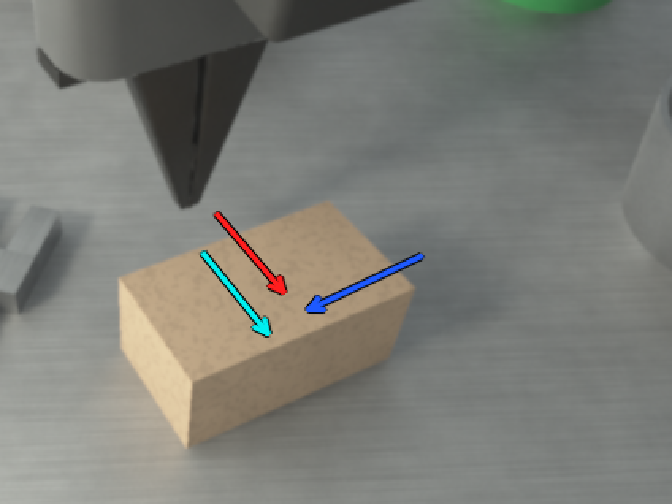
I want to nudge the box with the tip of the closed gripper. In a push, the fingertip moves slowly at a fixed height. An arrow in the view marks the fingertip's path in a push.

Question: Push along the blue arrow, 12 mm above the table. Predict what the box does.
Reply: It slides along with almost no turn.
